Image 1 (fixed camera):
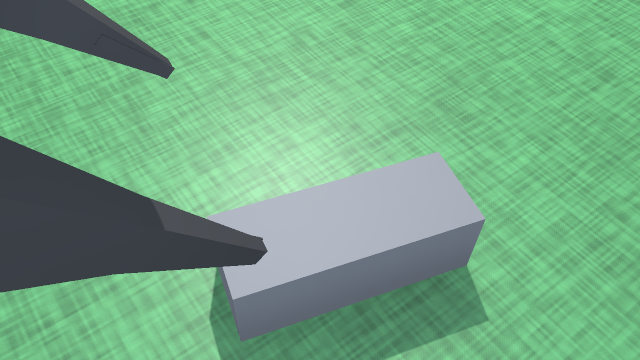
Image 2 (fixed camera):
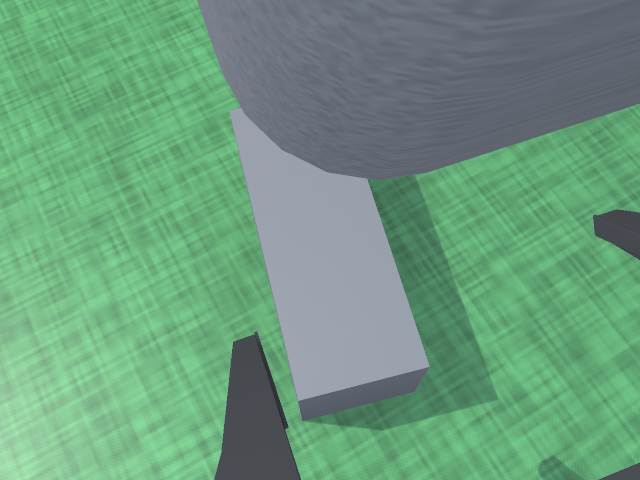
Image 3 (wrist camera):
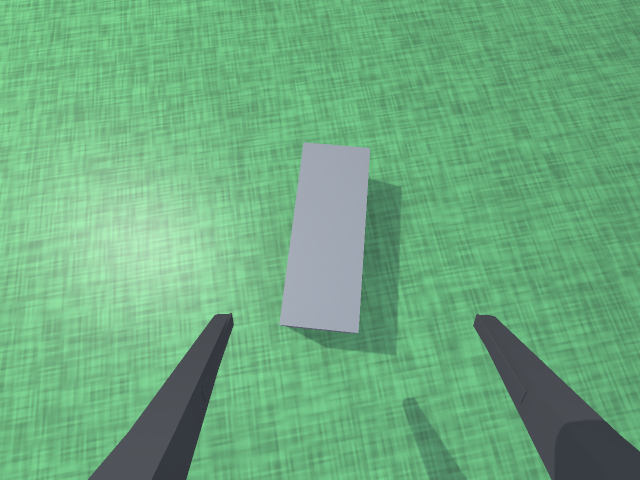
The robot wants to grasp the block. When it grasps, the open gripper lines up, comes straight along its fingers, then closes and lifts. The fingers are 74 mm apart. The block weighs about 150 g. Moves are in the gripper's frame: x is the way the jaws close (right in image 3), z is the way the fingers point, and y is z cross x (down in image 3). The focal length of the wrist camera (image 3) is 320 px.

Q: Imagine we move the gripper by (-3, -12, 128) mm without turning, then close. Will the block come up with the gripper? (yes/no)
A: yes

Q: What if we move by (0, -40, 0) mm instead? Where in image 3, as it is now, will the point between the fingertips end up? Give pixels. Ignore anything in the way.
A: (361, 195)

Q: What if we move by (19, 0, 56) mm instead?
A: (385, 235)
